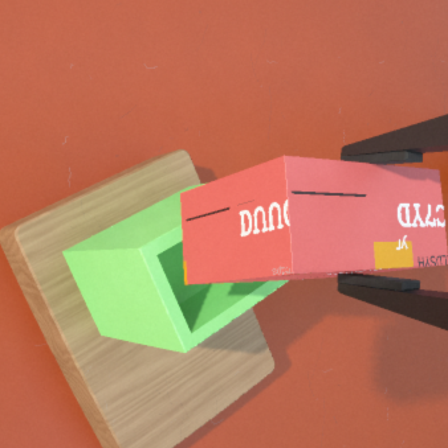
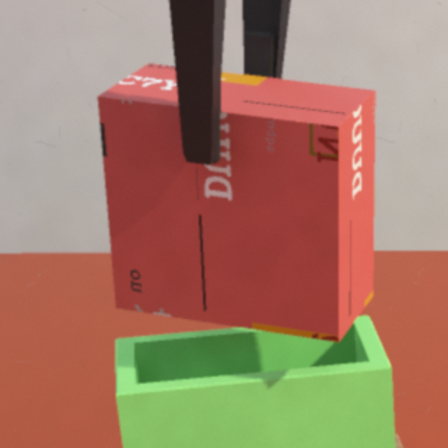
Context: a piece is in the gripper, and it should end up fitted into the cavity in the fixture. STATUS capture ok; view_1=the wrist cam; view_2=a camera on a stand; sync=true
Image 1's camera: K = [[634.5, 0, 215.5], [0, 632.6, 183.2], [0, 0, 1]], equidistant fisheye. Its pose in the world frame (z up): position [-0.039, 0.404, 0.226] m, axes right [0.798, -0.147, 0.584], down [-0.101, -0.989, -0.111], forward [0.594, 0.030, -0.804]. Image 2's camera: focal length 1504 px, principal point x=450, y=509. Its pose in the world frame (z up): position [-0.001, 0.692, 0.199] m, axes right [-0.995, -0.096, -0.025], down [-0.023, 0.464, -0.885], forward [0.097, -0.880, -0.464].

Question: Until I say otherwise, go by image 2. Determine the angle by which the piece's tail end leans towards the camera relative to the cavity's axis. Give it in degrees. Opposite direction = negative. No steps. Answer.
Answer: +5
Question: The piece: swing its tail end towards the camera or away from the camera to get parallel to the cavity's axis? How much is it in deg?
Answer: away, 5°
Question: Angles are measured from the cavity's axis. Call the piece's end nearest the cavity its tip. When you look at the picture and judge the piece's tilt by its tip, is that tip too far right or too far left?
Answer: The tip is too far left.
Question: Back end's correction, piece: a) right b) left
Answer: b
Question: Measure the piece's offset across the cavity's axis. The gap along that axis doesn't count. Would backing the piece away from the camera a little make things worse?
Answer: No
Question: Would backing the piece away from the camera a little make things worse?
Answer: No
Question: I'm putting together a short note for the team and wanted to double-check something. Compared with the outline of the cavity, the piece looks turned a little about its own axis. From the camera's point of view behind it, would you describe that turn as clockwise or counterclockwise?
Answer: Clockwise
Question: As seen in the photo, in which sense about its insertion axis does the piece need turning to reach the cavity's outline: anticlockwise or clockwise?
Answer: anticlockwise
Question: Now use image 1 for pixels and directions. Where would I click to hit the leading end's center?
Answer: x=260, y=238
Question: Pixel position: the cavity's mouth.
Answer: x=238, y=255
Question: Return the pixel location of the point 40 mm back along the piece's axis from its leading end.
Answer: x=360, y=218
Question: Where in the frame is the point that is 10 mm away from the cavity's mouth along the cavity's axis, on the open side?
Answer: x=259, y=254
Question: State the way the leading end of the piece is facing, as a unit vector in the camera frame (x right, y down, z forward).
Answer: [-0.51, 0.18, 0.84]
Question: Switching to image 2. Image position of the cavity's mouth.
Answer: x=249, y=351
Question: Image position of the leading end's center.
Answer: x=246, y=302
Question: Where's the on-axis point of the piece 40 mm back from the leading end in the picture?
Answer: x=239, y=118
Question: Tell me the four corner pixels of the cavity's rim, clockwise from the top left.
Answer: x=133, y=342, x=354, y=322, x=370, y=361, x=135, y=384
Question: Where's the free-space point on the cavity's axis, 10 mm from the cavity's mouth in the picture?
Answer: x=245, y=309
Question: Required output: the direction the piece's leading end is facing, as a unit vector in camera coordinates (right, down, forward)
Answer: [-0.04, 0.84, 0.54]
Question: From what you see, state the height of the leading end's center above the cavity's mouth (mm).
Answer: 13.2 mm
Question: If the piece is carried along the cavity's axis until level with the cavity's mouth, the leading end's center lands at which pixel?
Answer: x=251, y=359
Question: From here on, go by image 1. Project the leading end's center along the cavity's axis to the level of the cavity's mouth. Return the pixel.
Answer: x=231, y=240
